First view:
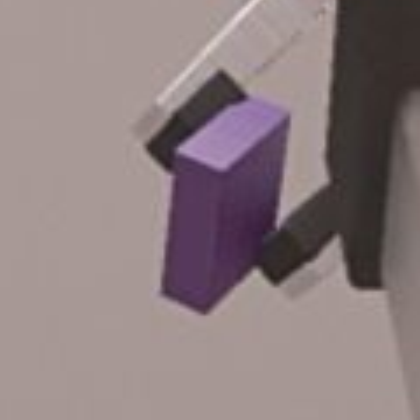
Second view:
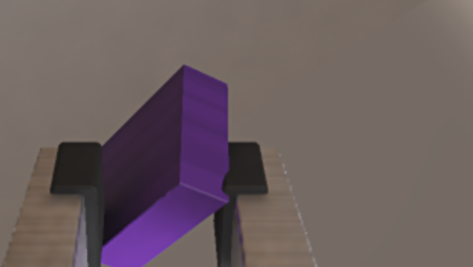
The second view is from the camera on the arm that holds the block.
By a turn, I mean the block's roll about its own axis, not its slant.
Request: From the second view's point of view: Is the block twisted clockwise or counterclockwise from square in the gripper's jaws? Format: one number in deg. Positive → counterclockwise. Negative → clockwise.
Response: -32.0
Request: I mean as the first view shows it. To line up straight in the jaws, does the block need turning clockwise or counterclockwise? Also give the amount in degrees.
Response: 32.0 degrees clockwise
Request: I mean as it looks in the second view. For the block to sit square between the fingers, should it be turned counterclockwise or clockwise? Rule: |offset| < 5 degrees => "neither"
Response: Counterclockwise
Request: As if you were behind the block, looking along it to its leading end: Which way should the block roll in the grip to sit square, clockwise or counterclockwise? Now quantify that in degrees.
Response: 32.0 degrees counterclockwise
